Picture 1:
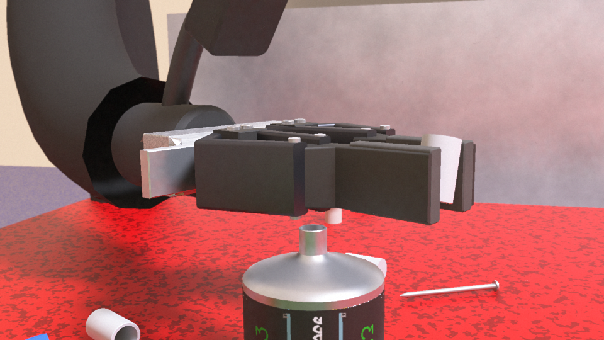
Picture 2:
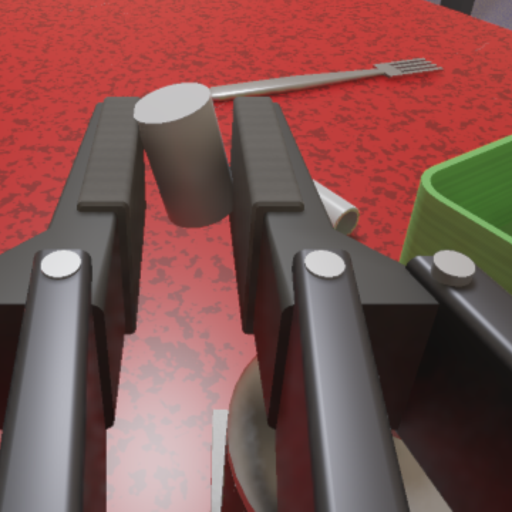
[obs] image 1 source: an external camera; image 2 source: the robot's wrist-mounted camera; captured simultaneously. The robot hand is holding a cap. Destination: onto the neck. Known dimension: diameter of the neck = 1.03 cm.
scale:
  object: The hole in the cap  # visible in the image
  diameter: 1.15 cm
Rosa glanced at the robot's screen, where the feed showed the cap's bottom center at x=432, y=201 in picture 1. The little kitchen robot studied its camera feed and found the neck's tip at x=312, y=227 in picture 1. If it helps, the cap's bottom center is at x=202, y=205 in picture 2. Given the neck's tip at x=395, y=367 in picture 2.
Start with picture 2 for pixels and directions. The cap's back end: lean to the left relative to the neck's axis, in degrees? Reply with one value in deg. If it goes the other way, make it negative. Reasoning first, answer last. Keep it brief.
Bottom at x=202, y=205
20 mm back along its center line: x=176, y=119
If it were straight, that would be at x=204, y=116
The difference has a component of 26.7 px to the left
At about 5.4 px/mm, that's 26.7 / 5.4 = 4.9 mm
Its back end leans asin(4.9 / 20) = 14° that way, so its bottom points to the right
=> 14

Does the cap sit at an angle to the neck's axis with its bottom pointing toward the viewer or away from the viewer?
Away

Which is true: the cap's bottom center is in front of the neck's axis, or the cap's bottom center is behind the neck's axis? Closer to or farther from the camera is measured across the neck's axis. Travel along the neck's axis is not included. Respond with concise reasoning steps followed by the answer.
Picture 2: bottom at x=202, y=205, neck at x=395, y=367
Picture 1: bottom at x=432, y=201, neck at x=312, y=227
Let g be the gap along the axis, d the offset away from picture 2's camera, and s the offset to the right in picture 2
s ≈ -37.2 mm
In picture 2 it looks 15.8 mm out along the axis: 0.68 g + 0.71 d + 0.19 s = 15.8
In picture 1 it looks 9.2 mm out along the axis: 0.97 g - 0.21 d - 0.15 s = 9.2
Solving: g = 8.9 mm, d = 23.7 mm
=> Behind
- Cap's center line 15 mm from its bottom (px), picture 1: x=438, y=160
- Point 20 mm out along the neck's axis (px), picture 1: x=312, y=173
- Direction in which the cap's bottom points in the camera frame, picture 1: [-0.15, 0.99, -0.04]
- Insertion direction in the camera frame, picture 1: [0.01, 0.99, 0.16]
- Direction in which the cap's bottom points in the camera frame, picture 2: [0.26, 0.81, 0.52]
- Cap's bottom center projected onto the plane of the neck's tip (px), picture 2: x=201, y=240
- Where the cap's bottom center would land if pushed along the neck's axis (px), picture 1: x=432, y=224
